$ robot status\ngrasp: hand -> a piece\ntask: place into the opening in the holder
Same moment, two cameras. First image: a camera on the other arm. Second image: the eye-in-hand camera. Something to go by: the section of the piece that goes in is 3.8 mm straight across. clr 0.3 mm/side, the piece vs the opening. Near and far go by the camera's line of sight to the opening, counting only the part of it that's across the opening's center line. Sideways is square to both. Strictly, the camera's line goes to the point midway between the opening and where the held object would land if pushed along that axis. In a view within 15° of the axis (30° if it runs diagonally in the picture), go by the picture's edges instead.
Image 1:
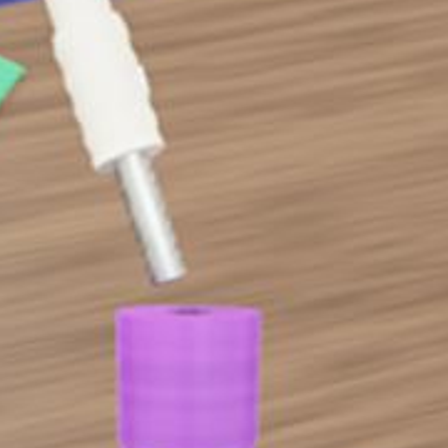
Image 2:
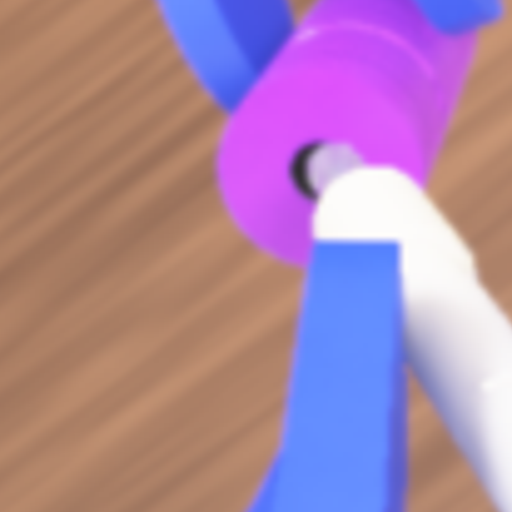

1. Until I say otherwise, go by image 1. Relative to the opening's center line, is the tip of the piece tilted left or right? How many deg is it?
Right, 19 degrees
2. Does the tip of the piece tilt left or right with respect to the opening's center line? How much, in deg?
Right, 19 degrees
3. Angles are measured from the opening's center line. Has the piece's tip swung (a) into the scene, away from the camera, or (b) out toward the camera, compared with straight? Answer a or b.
b
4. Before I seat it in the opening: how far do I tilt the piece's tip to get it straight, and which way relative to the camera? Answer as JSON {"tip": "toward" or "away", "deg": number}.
{"tip": "away", "deg": 8}
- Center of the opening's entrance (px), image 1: (188, 312)
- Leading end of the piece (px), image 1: (170, 280)
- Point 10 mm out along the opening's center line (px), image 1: (188, 212)
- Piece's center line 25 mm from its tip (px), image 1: (89, 36)
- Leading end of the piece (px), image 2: (333, 168)
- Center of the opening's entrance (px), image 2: (320, 171)
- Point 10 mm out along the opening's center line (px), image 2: (296, 215)
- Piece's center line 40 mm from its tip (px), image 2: (485, 383)
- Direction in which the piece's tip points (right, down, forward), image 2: [-0.24, -0.30, 0.92]
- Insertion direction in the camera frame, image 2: [0.12, -0.32, 0.94]
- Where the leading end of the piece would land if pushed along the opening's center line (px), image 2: (340, 155)
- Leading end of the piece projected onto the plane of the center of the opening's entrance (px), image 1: (170, 312)
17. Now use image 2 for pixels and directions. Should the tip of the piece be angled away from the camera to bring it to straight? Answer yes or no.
no
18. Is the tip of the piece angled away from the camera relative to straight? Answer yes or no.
yes
